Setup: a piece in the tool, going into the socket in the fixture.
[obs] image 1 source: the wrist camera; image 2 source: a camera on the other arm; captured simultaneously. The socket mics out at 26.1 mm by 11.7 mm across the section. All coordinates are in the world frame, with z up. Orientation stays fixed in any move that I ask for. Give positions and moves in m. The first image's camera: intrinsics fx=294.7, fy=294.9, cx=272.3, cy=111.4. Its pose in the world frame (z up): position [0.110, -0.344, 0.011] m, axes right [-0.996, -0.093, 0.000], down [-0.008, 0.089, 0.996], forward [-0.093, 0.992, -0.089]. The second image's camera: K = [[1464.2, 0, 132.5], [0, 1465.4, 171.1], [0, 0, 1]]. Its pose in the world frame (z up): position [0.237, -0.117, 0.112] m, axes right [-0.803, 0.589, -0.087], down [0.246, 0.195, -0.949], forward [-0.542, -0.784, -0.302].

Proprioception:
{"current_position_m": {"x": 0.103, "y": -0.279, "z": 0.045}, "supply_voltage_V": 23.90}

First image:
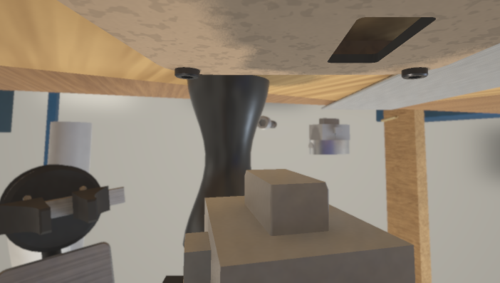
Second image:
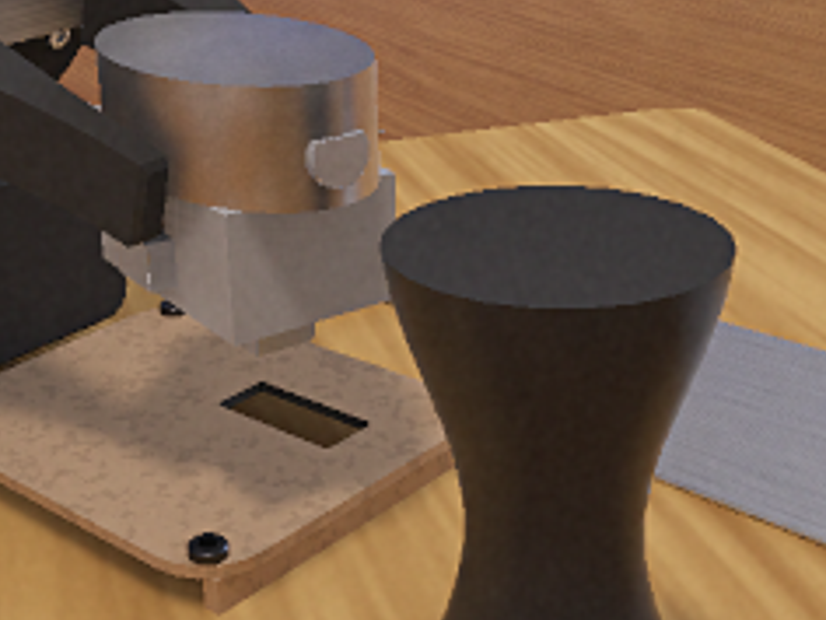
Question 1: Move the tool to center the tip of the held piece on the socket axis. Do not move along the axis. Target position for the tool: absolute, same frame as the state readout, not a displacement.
{"x": 0.087, "y": -0.288, "z": 0.045}
